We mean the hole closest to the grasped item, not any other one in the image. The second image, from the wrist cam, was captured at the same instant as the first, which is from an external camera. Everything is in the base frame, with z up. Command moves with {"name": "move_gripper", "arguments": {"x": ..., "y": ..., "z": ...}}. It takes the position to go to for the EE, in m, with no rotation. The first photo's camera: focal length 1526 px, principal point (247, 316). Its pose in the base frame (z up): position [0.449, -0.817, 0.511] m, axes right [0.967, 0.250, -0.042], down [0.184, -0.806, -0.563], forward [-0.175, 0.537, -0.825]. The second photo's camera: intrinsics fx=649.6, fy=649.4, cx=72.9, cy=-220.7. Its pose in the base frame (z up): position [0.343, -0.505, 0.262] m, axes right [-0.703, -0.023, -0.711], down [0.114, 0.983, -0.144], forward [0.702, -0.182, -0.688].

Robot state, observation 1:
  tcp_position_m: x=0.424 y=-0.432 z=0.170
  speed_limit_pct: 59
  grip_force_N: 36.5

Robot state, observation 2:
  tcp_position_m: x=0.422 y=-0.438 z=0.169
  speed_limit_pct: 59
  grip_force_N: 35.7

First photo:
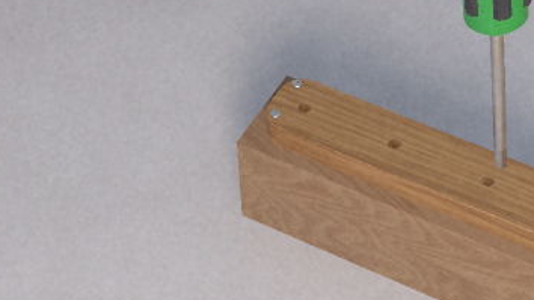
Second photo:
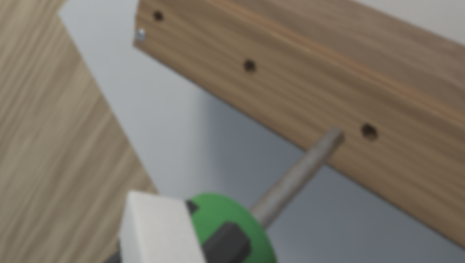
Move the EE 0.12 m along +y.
{"name": "move_gripper", "arguments": {"x": 0.422, "y": -0.318, "z": 0.169}}
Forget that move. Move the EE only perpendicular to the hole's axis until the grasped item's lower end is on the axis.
{"name": "move_gripper", "arguments": {"x": 0.418, "y": -0.437, "z": 0.169}}
